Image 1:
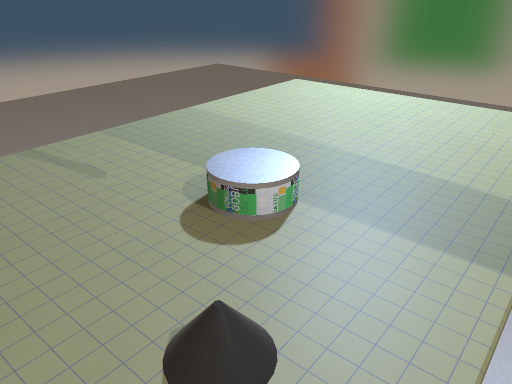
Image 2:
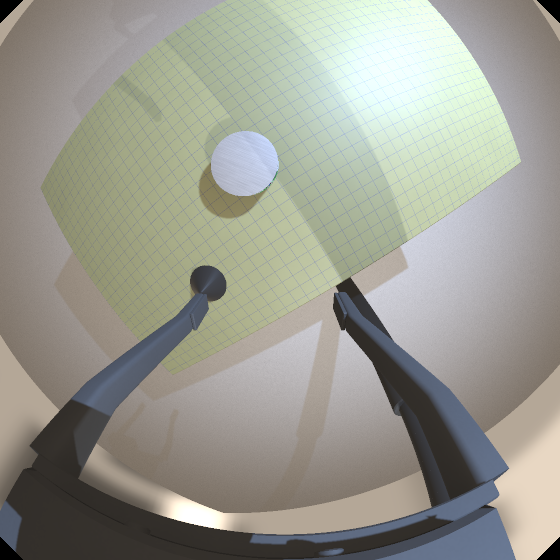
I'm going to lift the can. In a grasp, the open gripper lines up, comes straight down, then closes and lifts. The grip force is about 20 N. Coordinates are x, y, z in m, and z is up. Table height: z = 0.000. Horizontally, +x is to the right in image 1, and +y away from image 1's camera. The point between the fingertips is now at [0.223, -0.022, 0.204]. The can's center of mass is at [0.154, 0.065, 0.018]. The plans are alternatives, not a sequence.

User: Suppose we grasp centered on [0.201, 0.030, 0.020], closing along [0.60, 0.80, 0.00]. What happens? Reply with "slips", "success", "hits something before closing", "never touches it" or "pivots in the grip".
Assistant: never touches it

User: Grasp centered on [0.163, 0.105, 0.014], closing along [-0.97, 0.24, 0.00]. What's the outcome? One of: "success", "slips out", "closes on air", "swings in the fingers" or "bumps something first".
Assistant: slips out

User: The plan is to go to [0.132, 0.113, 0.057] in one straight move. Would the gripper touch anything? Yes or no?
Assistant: No
